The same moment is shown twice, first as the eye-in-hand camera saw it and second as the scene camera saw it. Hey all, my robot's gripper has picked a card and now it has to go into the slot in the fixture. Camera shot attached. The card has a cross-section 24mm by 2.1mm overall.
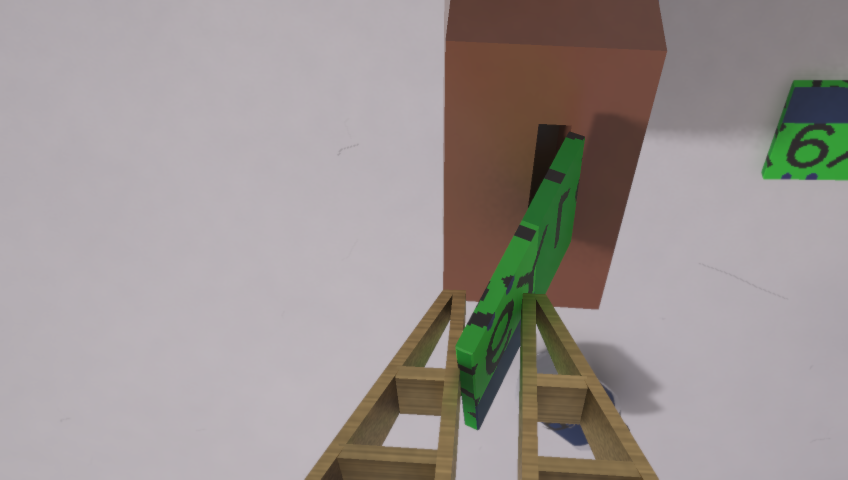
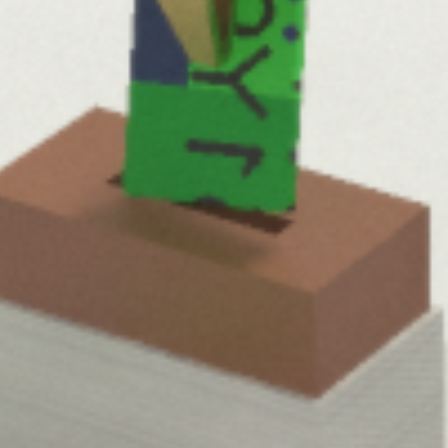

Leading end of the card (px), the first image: (570, 190)
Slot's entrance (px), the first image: (544, 195)
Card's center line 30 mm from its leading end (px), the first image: (475, 379)
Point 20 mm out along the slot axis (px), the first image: (545, 312)
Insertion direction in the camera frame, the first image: [0.08, -0.76, 0.64]
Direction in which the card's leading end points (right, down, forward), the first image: [0.45, -0.77, 0.44]
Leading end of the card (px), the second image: (207, 204)
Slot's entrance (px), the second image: (199, 201)
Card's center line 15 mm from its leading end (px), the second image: (215, 84)
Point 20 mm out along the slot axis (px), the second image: (194, 61)
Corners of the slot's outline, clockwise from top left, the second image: (104, 182), (124, 169), (295, 221), (276, 235)
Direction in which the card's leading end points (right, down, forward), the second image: [-0.07, 1.00, 0.05]
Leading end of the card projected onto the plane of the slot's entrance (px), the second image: (208, 219)
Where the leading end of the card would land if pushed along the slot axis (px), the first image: (570, 178)
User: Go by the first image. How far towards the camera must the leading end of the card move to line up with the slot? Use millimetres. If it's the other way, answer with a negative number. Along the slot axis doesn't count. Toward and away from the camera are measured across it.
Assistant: -3.1
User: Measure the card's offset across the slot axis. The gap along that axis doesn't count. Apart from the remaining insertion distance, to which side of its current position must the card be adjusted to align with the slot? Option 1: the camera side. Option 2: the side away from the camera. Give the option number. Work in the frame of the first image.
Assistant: 2
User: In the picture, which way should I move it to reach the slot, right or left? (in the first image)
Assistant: left
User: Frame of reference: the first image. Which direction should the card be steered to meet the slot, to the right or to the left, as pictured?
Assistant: It should be steered to the left.
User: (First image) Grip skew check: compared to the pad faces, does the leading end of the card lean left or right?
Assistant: Right
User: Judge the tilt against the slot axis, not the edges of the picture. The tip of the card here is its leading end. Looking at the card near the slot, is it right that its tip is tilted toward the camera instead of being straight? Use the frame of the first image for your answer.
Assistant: Yes
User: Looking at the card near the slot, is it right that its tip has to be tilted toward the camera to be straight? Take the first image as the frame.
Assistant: No
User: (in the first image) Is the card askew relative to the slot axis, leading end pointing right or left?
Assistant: Right
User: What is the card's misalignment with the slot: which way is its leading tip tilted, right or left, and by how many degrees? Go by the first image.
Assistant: Right, 23 degrees
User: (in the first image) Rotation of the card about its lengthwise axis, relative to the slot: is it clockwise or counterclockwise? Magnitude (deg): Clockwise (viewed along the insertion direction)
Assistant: Counterclockwise, 2°
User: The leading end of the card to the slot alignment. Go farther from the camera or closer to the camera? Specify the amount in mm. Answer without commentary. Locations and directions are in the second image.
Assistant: Farther, 4.6 mm
